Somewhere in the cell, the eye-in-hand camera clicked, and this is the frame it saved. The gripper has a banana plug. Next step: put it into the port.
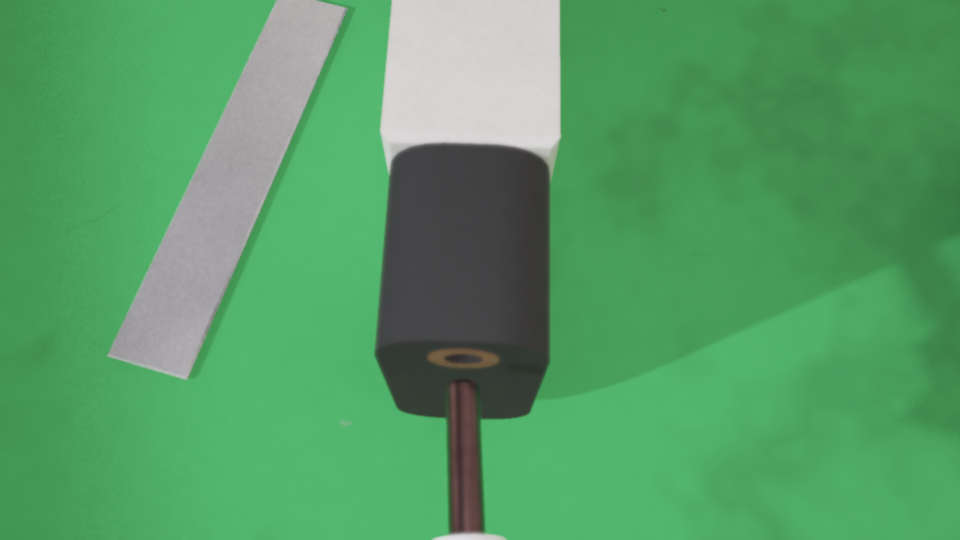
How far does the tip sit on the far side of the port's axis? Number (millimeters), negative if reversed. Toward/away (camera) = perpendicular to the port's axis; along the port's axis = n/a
-0.3
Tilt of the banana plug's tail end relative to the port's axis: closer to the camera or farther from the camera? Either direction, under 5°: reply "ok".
closer
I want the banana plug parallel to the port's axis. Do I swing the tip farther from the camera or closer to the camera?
closer
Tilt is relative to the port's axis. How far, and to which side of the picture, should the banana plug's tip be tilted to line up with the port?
4° to the right
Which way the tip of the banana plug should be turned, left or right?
It should be turned to the right.
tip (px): (462, 383)
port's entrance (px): (463, 358)
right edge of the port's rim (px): (483, 359)
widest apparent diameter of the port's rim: 39 px
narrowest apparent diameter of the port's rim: 10 px
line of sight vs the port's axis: 75°
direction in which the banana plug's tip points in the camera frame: [-0.04, -0.87, 0.49]
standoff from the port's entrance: 3.1 mm
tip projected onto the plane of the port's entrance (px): (463, 358)
